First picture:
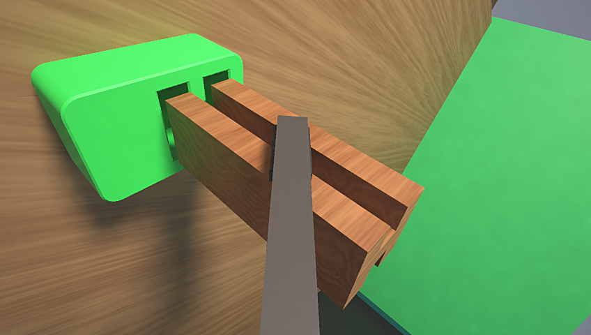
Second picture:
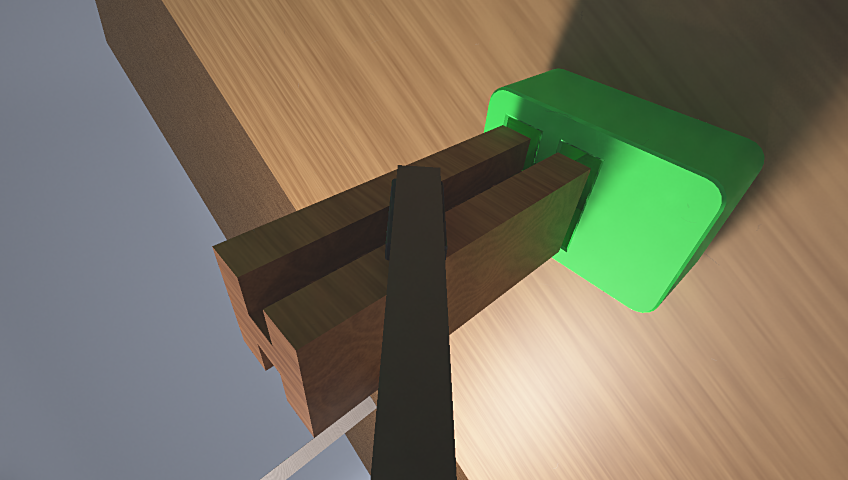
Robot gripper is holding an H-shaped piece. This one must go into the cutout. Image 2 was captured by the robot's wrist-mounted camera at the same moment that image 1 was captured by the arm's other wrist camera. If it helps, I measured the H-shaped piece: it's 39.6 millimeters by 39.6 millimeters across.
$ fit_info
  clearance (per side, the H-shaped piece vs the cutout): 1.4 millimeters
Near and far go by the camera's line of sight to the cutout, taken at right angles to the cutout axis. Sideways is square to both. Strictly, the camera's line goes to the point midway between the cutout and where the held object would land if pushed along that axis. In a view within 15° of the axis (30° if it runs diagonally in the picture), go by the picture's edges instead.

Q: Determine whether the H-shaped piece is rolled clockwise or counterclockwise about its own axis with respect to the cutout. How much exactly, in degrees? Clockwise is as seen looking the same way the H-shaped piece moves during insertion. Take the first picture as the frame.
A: 0.0°

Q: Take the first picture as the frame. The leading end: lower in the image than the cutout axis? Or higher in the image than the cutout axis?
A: lower

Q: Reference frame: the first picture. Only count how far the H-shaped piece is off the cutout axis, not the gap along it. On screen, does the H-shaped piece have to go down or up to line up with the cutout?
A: Up

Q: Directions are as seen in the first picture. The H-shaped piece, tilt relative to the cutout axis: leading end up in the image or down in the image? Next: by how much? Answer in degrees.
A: 0.0°
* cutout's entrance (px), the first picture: [201, 115]
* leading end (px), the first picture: [205, 121]
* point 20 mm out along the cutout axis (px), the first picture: [222, 131]
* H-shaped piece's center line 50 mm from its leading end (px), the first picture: [266, 165]
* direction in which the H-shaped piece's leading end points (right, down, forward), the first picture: [-0.73, -0.50, 0.47]
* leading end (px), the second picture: [531, 189]
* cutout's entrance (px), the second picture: [536, 184]
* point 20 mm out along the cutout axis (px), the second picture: [506, 201]
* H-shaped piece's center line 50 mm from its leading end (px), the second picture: [443, 240]
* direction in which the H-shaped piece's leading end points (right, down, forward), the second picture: [0.73, -0.41, 0.55]
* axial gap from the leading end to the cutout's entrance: 5.5 mm
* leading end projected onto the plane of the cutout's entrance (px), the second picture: [539, 184]
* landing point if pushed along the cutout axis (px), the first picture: [199, 116]

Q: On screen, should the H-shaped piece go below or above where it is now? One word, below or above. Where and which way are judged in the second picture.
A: above

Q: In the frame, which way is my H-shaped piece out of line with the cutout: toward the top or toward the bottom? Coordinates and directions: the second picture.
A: bottom
